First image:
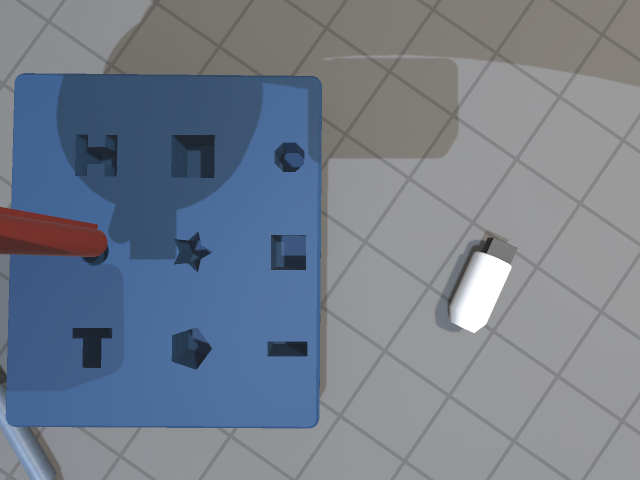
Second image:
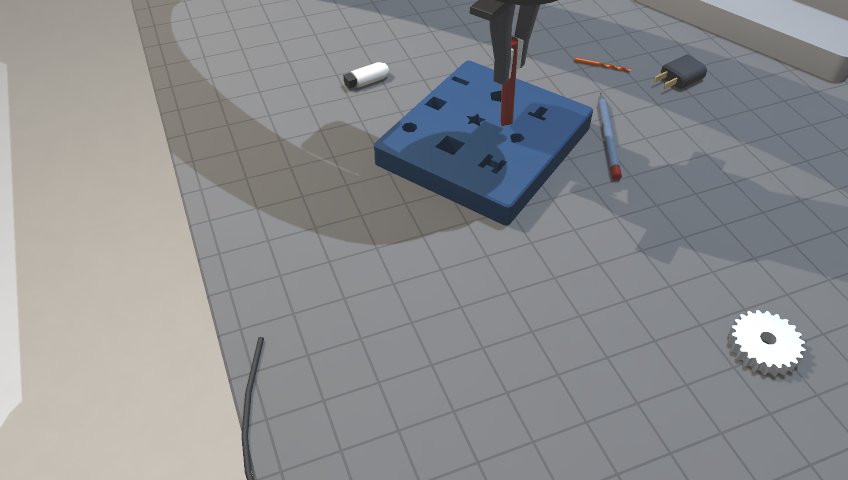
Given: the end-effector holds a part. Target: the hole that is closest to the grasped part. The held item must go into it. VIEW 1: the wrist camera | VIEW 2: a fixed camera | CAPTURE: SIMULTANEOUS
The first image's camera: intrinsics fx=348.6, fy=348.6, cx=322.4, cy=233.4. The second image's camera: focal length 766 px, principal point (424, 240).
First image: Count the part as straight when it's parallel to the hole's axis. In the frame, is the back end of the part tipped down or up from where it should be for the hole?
up
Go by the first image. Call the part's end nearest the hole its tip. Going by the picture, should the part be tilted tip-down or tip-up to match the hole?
tip-up
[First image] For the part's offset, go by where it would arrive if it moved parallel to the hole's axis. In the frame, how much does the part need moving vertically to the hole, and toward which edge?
3 mm, toward the bottom edge
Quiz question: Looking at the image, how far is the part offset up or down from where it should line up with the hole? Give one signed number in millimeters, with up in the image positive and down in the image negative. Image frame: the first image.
+3 mm
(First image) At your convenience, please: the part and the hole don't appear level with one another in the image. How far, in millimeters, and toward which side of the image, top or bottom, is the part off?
Toward the top, 3 mm
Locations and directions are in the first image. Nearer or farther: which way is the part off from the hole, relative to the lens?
Nearer
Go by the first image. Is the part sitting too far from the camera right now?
No
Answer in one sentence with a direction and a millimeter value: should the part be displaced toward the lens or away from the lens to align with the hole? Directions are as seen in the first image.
It should be displaced 10 mm away from the lens.
